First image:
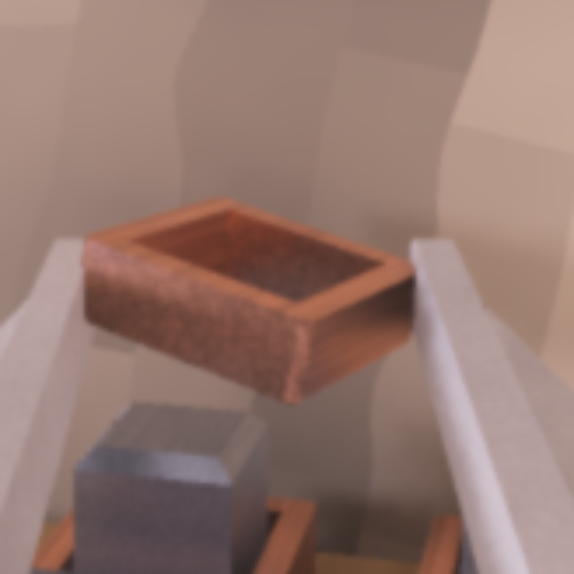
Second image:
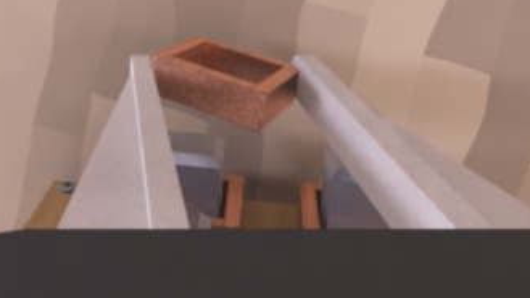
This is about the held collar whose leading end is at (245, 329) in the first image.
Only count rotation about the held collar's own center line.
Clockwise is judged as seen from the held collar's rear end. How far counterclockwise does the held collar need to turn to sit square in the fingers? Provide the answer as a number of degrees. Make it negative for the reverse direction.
+30.8
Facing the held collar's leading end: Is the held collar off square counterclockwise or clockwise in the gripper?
Counterclockwise
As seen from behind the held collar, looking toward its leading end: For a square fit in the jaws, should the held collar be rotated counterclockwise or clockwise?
Counterclockwise
